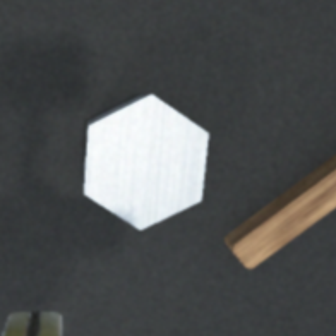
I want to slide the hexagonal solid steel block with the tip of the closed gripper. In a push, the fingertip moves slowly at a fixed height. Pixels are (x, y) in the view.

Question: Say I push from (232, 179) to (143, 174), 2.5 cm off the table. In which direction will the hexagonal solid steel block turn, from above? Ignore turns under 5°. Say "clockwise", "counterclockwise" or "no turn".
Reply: clockwise
